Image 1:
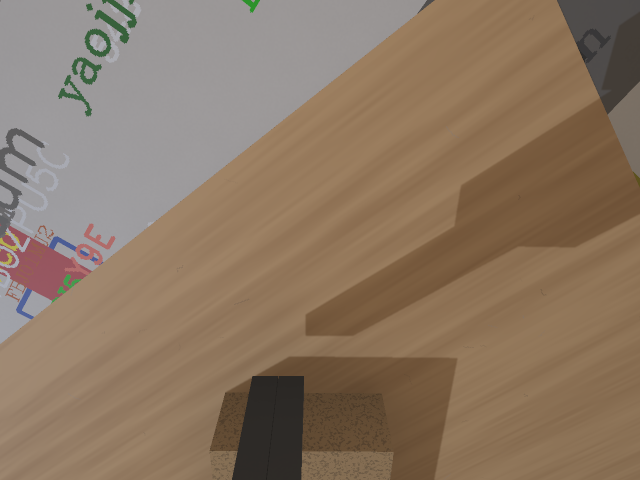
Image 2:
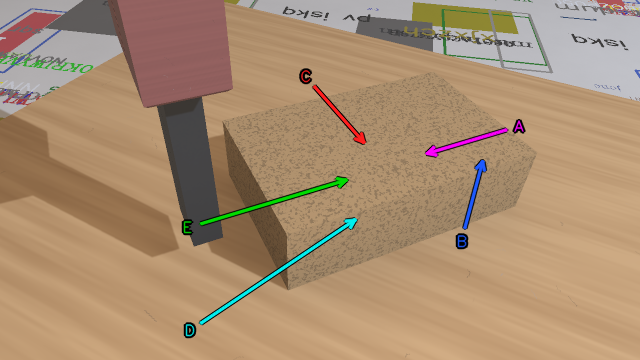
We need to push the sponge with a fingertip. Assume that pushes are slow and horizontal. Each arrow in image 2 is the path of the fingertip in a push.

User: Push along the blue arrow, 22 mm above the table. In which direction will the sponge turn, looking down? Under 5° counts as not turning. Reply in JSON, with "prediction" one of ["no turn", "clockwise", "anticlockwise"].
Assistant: {"prediction": "anticlockwise"}
